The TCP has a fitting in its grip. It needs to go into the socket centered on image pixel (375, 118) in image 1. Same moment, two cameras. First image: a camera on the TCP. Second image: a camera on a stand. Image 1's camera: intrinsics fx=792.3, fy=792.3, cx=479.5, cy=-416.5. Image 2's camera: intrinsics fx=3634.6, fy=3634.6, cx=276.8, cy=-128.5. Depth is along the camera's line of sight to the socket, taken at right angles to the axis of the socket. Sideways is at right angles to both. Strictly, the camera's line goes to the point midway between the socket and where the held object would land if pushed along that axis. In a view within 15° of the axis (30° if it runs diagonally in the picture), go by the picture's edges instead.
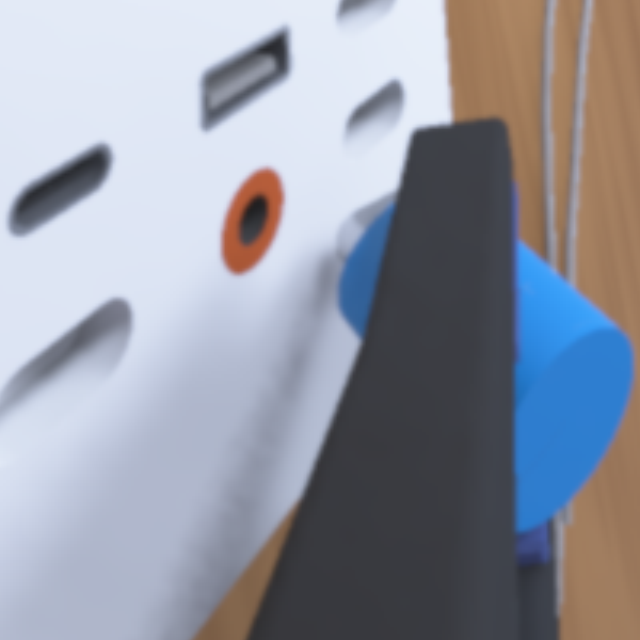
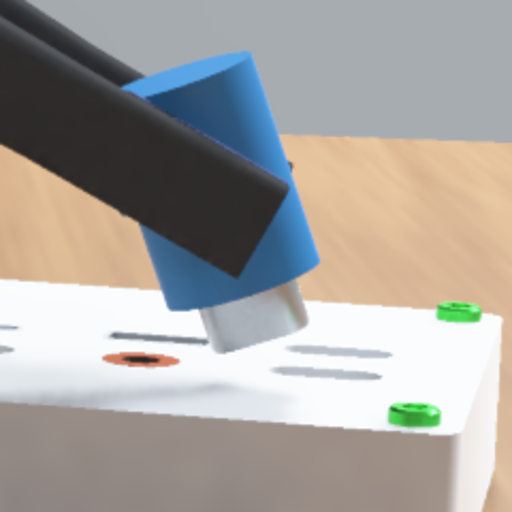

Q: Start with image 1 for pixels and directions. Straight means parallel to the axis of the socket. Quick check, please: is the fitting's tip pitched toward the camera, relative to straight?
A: No
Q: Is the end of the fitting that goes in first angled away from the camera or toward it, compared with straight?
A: away
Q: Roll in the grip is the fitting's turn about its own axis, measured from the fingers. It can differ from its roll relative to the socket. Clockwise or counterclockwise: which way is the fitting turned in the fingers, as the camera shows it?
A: clockwise
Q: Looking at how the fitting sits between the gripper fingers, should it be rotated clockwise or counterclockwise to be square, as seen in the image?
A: Counterclockwise
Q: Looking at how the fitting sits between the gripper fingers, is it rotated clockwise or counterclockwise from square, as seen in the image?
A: Clockwise
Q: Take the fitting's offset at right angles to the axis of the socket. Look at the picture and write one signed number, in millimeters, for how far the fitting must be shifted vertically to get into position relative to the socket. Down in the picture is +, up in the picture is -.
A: -10 mm
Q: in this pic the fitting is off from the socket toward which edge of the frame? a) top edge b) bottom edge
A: b
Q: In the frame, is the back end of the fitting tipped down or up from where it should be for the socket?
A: down
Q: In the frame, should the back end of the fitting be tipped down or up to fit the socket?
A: up
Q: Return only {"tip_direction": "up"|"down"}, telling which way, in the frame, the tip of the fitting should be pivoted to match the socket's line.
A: {"tip_direction": "down"}
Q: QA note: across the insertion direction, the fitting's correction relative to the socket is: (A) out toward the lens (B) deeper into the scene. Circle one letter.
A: B
